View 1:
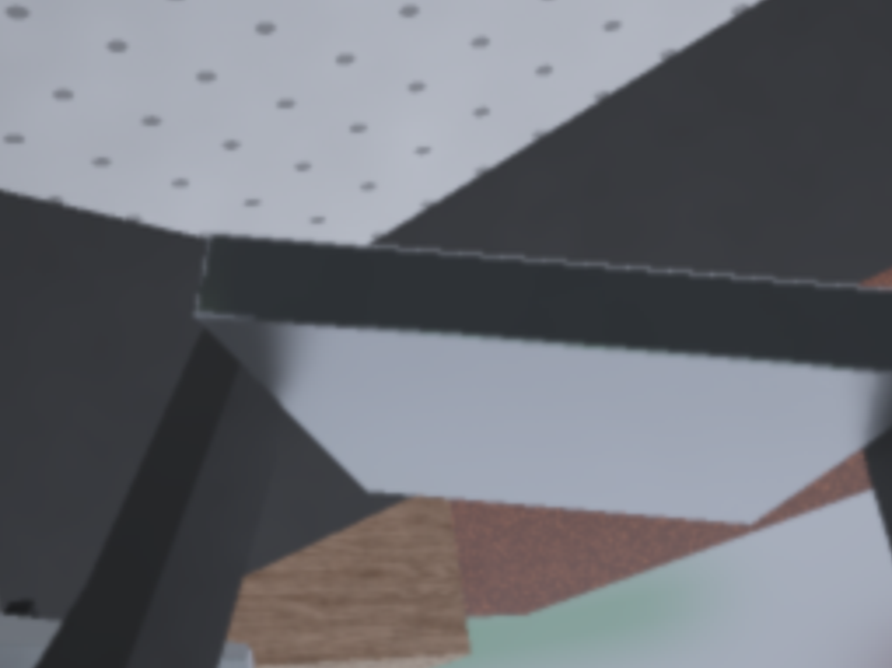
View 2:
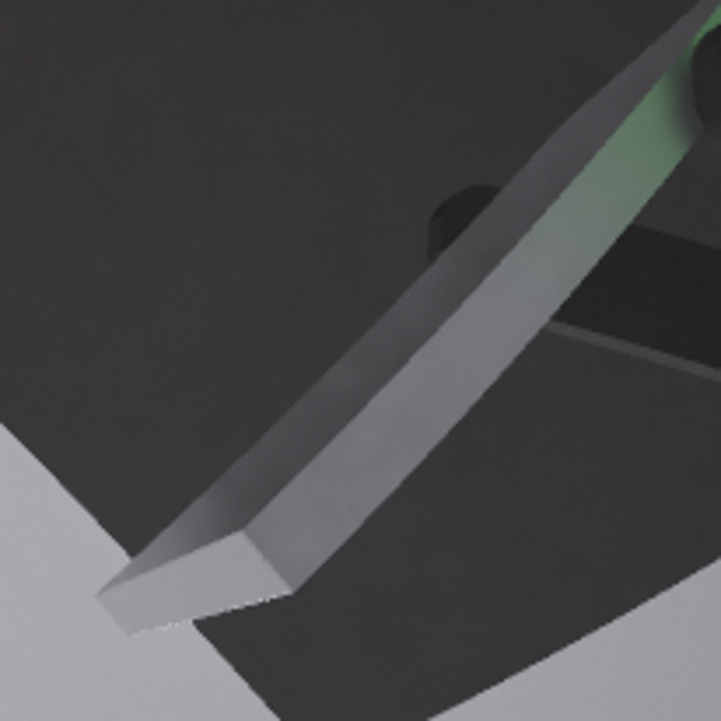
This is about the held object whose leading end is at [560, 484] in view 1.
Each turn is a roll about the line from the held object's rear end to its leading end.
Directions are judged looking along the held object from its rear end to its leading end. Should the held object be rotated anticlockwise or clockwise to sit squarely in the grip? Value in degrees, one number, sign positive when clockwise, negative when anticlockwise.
-5
